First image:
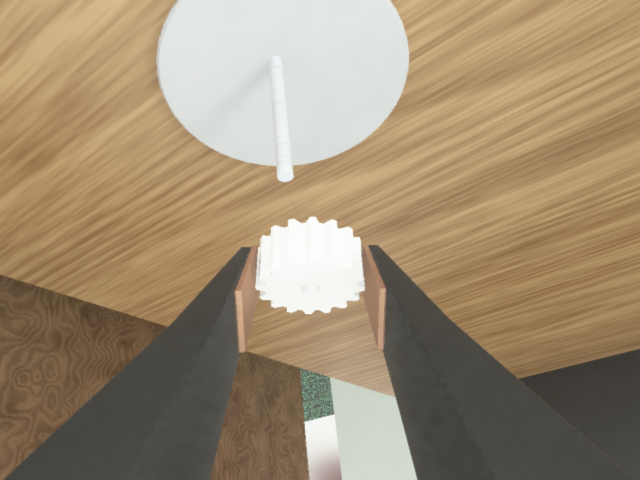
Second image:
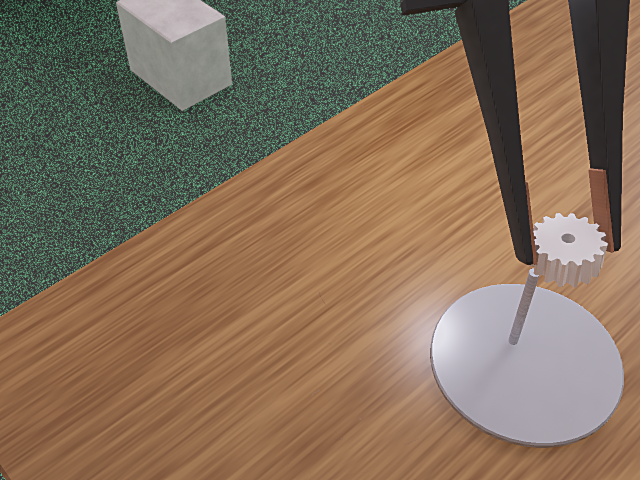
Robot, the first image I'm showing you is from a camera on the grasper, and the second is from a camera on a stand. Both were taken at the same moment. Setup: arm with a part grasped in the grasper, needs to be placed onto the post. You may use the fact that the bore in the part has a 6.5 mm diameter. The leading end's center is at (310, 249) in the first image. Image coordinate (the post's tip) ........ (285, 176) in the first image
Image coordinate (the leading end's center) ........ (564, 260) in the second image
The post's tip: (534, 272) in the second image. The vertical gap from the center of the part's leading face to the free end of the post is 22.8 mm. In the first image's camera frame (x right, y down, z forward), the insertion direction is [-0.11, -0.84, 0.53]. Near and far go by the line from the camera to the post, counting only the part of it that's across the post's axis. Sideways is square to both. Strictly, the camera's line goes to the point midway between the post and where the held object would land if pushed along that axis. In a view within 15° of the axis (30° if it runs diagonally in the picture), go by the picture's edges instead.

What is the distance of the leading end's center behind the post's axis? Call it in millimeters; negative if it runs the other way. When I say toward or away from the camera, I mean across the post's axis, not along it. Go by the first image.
12
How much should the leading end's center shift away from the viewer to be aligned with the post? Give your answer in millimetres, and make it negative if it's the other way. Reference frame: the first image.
-12
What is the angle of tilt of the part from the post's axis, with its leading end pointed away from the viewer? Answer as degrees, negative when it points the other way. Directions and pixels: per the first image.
4.4
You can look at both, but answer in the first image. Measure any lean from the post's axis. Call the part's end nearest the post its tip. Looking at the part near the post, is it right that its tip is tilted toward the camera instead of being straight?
No
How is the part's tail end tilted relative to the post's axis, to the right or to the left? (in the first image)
left
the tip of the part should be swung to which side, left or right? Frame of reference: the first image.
left
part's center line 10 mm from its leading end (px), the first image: (310, 274)
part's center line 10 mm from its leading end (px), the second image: (566, 246)
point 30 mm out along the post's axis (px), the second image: (546, 233)
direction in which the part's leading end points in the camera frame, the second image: [0.09, 0.71, 0.70]
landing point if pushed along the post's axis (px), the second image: (554, 289)
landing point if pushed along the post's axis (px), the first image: (304, 196)
